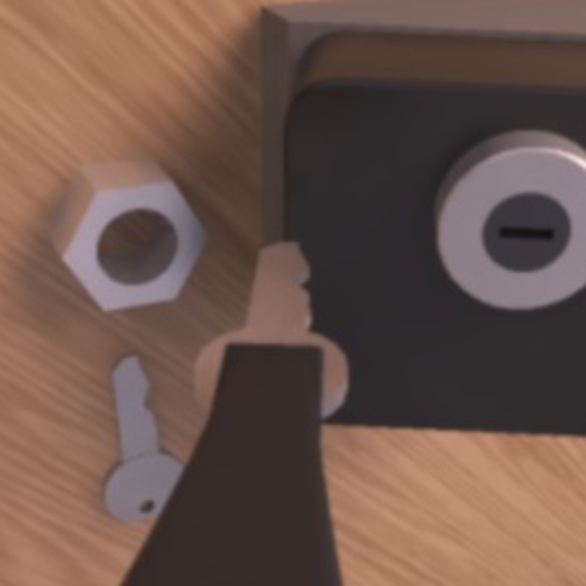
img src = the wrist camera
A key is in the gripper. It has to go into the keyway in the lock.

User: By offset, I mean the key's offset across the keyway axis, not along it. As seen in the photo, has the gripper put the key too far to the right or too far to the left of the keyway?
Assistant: It has put it too far to the left.
